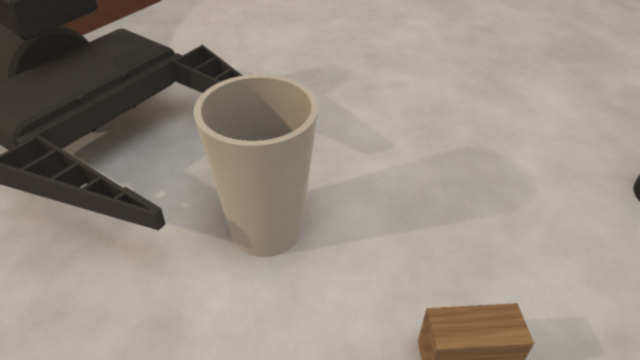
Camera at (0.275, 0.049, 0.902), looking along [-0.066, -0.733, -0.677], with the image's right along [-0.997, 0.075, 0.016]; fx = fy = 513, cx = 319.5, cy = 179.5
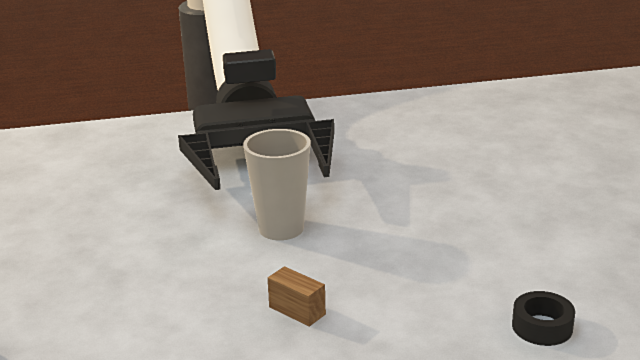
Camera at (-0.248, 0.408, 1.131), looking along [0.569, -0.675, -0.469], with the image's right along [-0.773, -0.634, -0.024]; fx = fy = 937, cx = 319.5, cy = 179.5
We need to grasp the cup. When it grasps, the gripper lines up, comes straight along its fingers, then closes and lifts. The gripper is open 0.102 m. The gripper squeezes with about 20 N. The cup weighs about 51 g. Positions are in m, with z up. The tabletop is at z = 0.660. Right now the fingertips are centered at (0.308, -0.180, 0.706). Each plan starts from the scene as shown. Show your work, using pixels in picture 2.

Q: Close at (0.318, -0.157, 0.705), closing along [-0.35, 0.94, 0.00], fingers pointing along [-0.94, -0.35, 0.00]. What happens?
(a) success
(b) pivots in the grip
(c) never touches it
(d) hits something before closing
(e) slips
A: Open fingertips: (226, 209) and (268, 161)
Their height above the table: 0.045 m
Way in: clear.
Between the pads: nothing. They close 0.004 m short of it.
Answer: c

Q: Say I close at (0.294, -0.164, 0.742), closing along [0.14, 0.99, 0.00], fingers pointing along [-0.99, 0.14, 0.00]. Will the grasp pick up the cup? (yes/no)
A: Open fingertips: (226, 171) and (310, 137)
Their height above the table: 0.082 m
Way in: clear.
The fingers overlap it by 0.027 m from their tips.
Width at the pads: 0.059 m
Once gripped, the pads press on it about 15° from head-on.
Weight: about 51 g
Center of mass: (279, 188)
The pads can hold that.
Answer: yes

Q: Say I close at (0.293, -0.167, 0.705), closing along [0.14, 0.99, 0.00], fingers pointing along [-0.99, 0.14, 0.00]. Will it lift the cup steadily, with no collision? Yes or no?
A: Open fingertips: (232, 205) and (314, 170)
Their height above the table: 0.045 m
Way in: clear.
The fingers overlap it by 0.023 m from their tips.
Width at the pads: 0.052 m
Once gripped, the pads press on it about 10° from head-on.
Weight: about 51 g
Center of mass: (279, 188)
The pads can hold that.
Answer: Yes
